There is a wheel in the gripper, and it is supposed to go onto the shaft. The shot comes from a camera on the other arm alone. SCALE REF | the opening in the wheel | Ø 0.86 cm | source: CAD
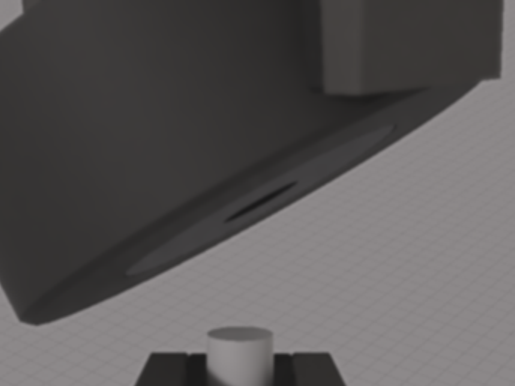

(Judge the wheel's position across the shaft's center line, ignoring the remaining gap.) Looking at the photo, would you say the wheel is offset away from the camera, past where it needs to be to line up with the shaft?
No
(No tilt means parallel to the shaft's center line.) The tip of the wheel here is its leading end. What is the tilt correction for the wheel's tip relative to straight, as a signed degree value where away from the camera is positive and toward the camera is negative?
+13°
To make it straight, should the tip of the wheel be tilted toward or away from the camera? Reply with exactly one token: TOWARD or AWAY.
AWAY
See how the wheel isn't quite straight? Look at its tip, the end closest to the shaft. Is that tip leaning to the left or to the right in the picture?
Right
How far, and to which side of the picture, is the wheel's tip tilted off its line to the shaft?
29° to the right
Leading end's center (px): (260, 202)
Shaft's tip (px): (240, 333)
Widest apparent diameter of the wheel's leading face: 536 px
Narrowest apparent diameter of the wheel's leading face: 45 px
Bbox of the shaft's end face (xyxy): [207, 326, 273, 341]
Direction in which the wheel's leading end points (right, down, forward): [0.48, 0.87, -0.10]
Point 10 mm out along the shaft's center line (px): (240, 237)
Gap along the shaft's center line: 14.0 mm
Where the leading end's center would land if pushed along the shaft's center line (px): (260, 340)
